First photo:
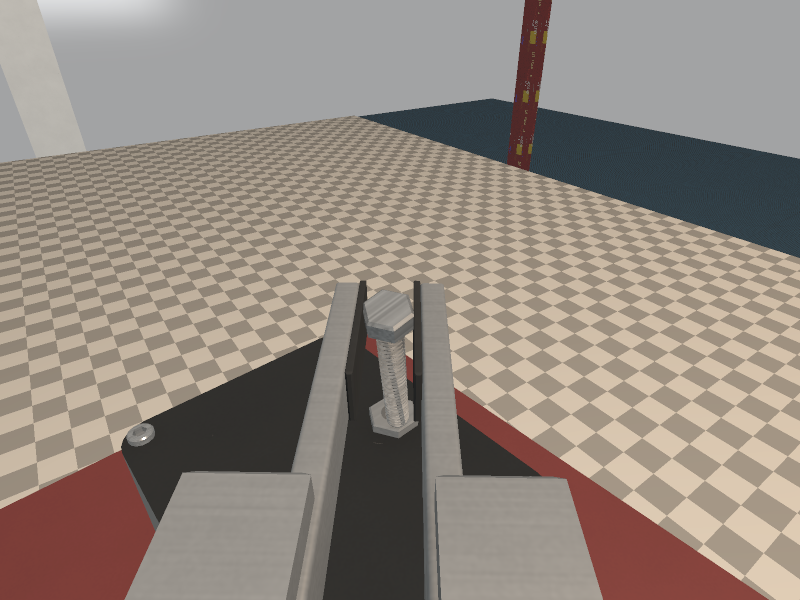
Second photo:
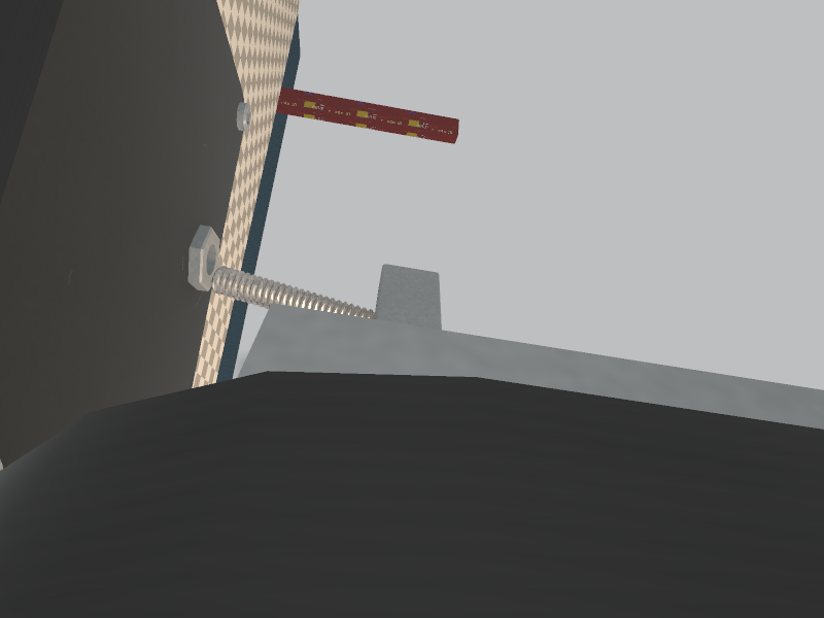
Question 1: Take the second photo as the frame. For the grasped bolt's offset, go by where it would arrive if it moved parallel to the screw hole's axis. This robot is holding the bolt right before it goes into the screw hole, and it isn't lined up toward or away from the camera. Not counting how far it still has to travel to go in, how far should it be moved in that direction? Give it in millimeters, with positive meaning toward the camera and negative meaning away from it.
-3.6 mm
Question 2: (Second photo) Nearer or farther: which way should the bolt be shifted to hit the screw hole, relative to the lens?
Farther
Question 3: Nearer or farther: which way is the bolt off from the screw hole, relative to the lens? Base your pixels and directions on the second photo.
Nearer
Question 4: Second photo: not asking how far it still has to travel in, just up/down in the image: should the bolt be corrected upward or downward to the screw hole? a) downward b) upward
b
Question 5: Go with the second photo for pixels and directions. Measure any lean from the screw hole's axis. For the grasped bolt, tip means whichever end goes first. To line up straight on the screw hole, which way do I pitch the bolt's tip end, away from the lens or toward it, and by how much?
Toward the lens, 16.2°
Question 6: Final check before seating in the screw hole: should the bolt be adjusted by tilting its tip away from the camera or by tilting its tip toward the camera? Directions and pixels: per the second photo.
It should be adjusted by tilting its tip 16.2° toward the camera.
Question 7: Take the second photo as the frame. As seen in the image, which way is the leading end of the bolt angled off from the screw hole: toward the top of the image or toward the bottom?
top
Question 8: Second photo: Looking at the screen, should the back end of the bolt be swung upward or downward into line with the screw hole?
upward
